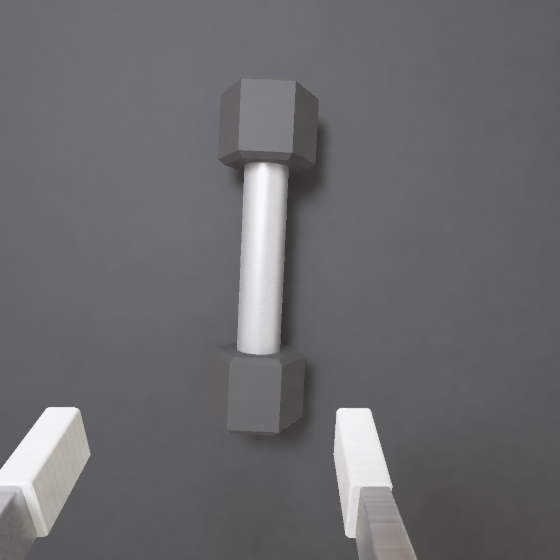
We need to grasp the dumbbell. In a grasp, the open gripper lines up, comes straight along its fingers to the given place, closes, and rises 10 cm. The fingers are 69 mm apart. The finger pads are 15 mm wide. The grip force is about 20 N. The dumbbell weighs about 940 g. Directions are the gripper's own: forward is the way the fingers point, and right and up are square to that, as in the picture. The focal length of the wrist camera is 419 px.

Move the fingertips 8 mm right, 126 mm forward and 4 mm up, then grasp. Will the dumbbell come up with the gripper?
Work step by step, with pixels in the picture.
Open fingertips: (197, 259) and (323, 259)
Their height above the table: 23 mm
Way in: clear.
The fingers overlap it by 15 mm from their tips.
Width at the pads: 23 mm
Once gripped, the pads press on it about 5° from head-on.
Weight: about 940 g
Center of mass: (262, 259)
The pads can hold that.
Answer: Yes.
